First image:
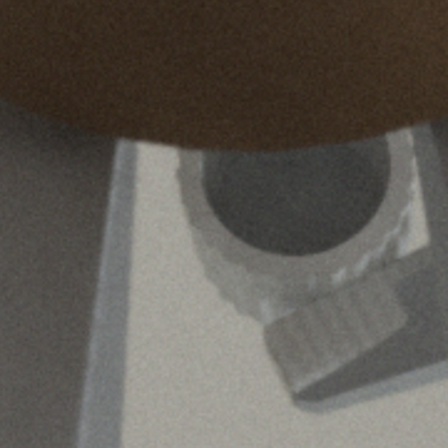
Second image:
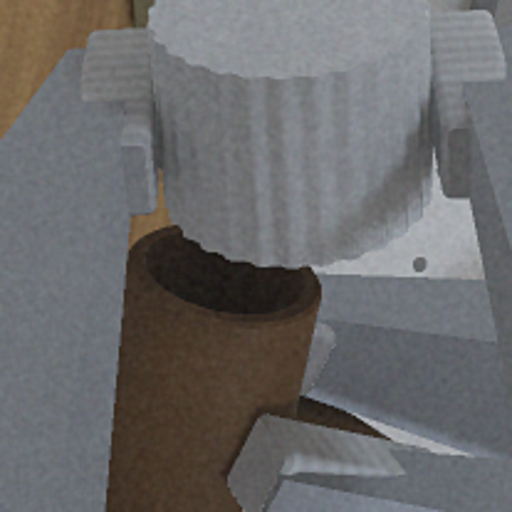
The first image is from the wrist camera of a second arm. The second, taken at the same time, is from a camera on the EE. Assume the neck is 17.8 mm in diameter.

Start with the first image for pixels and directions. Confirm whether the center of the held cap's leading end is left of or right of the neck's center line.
right
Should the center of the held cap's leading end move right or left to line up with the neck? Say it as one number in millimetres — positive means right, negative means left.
-2.0
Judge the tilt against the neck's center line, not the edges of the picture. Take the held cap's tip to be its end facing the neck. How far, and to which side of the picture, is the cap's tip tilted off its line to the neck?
2° to the left
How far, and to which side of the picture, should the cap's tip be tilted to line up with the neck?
2° to the right
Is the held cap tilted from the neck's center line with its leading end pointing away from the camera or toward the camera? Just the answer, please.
toward
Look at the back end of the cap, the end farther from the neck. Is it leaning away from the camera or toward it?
Away
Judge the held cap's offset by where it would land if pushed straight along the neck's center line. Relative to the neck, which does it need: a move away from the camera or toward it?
away
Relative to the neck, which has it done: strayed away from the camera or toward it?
toward
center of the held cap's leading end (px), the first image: [295, 162]
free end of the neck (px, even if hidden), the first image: [270, 68]
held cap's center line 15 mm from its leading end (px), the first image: [301, 214]
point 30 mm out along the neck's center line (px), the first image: [280, 248]
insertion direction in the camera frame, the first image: [-0.05, -0.74, -0.67]
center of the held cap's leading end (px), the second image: [297, 186]
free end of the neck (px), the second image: [225, 270]
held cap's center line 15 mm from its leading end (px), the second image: [289, 36]
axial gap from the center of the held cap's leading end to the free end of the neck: 9.2 mm
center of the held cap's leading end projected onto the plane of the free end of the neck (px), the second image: [278, 279]
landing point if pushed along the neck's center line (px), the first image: [292, 102]
